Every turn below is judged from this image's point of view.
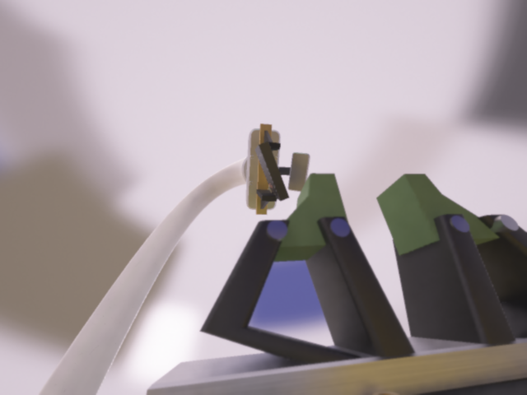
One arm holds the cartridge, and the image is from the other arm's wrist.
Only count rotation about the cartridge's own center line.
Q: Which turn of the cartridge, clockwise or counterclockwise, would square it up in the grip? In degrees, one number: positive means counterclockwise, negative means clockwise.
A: -25
